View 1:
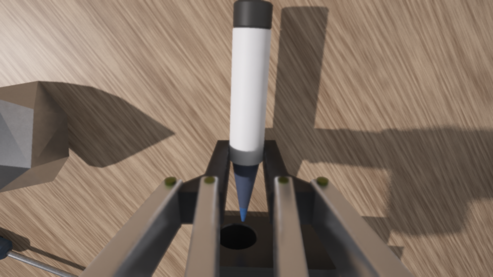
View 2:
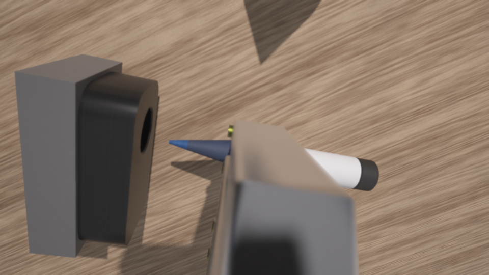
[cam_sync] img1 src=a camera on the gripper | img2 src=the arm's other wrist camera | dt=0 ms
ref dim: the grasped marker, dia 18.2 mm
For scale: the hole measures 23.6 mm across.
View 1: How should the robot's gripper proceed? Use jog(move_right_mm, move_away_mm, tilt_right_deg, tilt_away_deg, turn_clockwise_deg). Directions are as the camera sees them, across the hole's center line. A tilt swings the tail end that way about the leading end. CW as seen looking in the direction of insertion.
jog(-3.3, 2.0, 0, 0, 0)
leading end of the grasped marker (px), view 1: (243, 220)
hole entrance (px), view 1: (236, 235)
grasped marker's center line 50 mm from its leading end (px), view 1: (246, 139)
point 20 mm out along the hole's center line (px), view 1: (238, 206)
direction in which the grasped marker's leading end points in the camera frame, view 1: [-0.04, 0.95, 0.31]
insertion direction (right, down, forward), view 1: [-0.04, 0.95, 0.31]
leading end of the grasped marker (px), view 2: (169, 141)
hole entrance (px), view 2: (147, 130)
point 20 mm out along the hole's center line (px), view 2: (185, 137)
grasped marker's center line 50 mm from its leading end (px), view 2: (261, 157)
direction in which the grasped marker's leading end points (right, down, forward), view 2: [-0.97, -0.17, -0.15]
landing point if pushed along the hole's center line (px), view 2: (145, 137)
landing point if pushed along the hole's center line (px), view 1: (242, 237)
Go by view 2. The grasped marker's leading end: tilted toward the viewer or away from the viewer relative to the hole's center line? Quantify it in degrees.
0°
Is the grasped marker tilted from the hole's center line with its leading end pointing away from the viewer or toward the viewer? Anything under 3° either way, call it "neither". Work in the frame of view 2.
neither
